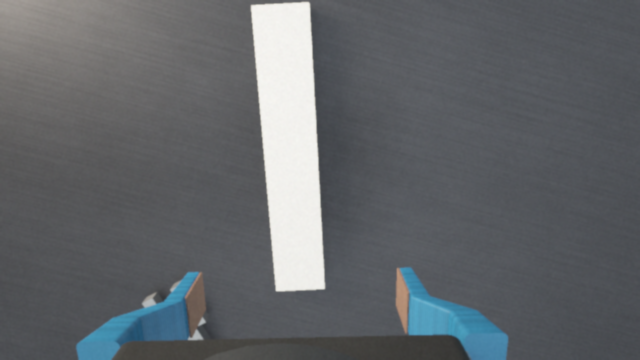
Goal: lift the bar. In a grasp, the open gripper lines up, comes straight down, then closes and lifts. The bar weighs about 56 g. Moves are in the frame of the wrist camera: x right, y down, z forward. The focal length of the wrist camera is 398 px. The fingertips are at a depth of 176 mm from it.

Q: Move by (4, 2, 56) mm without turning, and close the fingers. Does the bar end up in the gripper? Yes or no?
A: No

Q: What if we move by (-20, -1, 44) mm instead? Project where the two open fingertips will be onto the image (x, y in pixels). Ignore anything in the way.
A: (192, 267) and (345, 264)

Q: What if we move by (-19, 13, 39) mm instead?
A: (189, 294) and (347, 291)

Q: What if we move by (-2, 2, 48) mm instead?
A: (225, 270) and (376, 267)

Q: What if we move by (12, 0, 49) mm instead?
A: (250, 266) and (401, 262)

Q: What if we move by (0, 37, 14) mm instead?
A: (212, 359) and (390, 355)

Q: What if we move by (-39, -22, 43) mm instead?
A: (155, 229) and (309, 225)

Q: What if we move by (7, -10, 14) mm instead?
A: (227, 262) and (405, 258)
